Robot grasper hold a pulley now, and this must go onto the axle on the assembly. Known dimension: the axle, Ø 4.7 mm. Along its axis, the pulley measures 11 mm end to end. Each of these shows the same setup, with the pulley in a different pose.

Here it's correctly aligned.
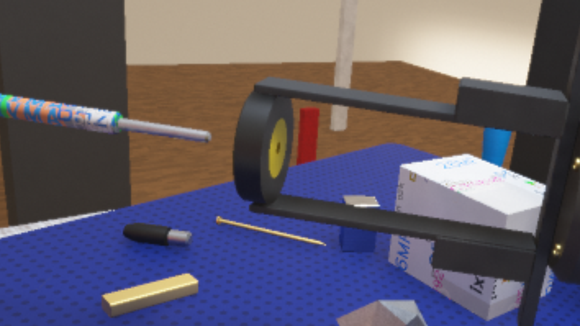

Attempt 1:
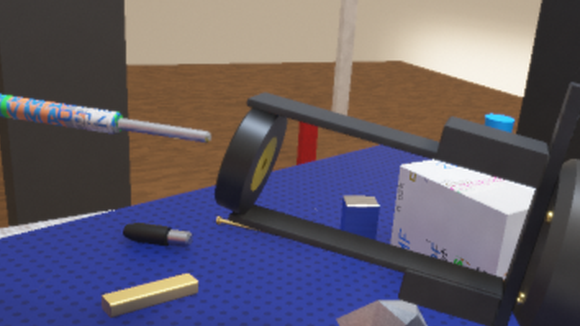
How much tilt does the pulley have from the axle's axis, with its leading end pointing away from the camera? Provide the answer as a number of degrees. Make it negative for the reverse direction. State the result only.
-4
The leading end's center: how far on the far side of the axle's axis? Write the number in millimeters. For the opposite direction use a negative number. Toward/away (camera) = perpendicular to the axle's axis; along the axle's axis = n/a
4.9
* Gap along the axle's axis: 11.4 mm

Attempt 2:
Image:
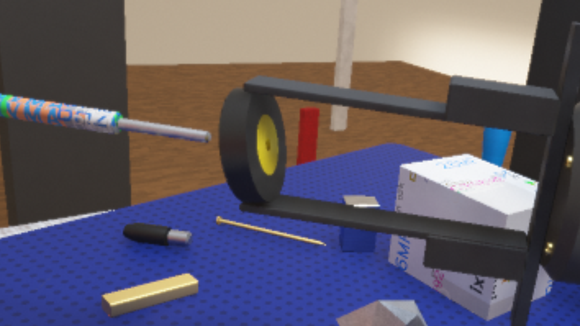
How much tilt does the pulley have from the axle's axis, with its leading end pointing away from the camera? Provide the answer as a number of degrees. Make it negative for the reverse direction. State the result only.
4
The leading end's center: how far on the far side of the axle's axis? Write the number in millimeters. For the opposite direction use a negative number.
-1.6
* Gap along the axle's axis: 13.9 mm

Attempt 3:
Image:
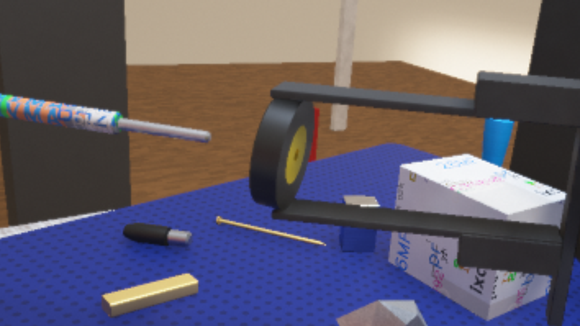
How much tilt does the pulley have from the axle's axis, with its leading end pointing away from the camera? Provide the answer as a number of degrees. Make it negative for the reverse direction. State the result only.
1
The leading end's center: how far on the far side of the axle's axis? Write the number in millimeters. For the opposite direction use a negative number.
-1.8
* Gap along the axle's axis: 25.5 mm
